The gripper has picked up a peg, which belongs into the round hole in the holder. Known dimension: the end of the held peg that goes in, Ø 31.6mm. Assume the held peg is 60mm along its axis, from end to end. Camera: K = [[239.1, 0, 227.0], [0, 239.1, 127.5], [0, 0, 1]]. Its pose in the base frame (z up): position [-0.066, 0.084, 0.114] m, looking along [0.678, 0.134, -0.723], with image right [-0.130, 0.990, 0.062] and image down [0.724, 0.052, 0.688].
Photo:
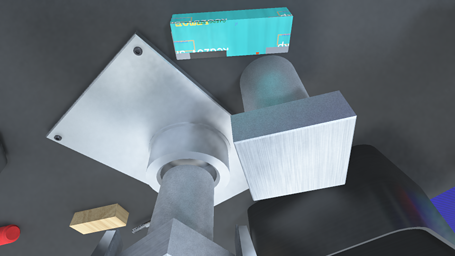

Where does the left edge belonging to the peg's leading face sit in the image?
[162, 182]
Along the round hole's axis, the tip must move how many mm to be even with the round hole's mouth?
4.1 mm
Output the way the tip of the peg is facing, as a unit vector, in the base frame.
[0.19, 0.06, -0.98]
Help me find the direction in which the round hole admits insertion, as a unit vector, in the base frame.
[0.00, 0.00, -1.00]
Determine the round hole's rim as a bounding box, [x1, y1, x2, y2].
[159, 161, 216, 193]
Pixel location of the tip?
[188, 184]
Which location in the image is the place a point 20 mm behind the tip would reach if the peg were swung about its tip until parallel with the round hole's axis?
[186, 215]
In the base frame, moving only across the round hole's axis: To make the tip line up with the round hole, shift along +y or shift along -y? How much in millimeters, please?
0.0 mm
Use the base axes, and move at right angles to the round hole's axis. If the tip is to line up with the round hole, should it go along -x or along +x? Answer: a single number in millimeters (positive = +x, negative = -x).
0.2
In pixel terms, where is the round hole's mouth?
[188, 178]
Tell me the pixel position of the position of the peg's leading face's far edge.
[186, 201]
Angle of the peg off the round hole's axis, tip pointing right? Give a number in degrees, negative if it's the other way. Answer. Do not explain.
3
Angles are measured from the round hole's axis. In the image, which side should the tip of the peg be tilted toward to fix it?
Left
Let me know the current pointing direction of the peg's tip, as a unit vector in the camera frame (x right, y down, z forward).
[-0.03, -0.54, 0.84]
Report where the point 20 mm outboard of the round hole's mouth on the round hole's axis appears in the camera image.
[186, 208]
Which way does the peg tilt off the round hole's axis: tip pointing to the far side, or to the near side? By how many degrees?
far side, 11°
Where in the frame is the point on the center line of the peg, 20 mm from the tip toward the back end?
[184, 211]
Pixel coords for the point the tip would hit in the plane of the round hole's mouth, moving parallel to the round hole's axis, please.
[188, 178]
